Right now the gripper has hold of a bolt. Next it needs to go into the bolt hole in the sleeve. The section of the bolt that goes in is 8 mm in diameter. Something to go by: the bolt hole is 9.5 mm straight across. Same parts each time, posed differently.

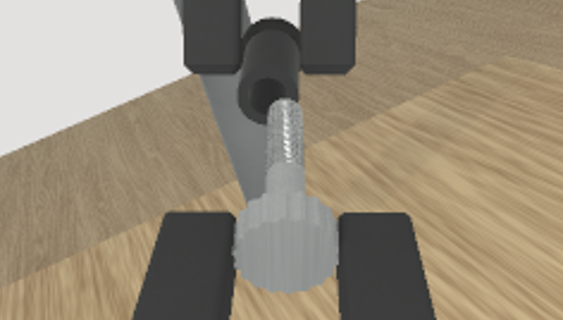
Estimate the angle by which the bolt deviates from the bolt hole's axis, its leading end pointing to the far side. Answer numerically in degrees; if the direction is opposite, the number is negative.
-9

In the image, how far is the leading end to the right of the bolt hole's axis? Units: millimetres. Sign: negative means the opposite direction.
4.2

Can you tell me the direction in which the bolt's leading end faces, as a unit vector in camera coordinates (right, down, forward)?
[0.01, -0.67, 0.74]

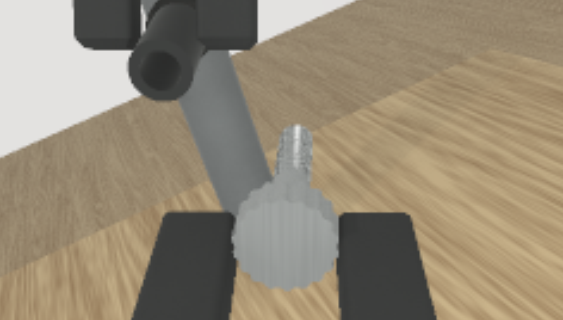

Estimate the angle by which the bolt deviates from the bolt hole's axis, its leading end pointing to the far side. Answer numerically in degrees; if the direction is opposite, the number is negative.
2

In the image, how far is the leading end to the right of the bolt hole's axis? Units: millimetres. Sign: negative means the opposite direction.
33.6

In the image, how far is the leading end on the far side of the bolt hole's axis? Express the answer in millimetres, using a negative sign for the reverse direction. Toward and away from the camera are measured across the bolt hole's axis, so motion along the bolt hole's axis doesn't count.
8.5

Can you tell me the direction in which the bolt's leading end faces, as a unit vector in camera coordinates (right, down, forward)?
[0.07, -0.51, 0.86]

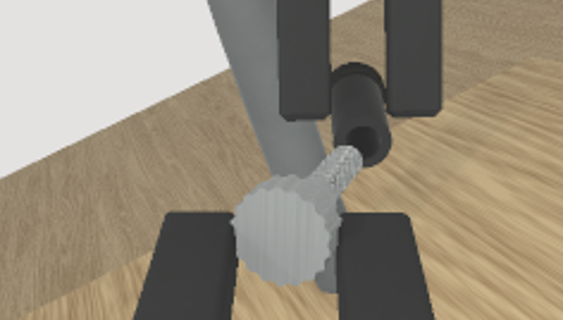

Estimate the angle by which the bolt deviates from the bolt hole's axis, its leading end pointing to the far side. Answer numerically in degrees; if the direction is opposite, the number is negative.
13

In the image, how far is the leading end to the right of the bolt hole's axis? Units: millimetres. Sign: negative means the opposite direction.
-4.4

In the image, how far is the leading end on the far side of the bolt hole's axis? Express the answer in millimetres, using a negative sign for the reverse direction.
-3.0

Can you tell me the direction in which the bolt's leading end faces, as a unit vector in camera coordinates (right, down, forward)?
[0.35, -0.37, 0.86]

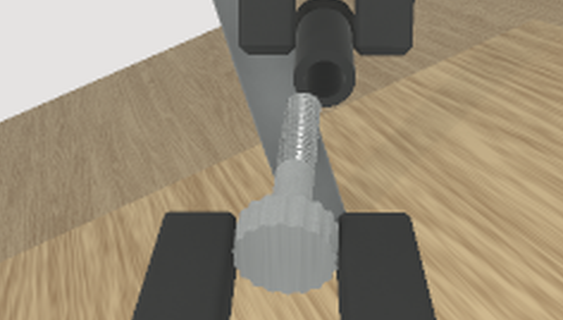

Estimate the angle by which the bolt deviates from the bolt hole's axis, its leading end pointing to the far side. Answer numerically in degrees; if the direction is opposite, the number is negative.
-9

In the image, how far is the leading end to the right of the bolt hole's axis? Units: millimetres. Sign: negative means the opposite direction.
-4.8

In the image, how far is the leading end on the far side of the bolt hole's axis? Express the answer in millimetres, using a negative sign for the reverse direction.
1.3

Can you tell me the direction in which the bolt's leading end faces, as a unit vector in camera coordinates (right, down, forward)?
[0.10, -0.71, 0.70]
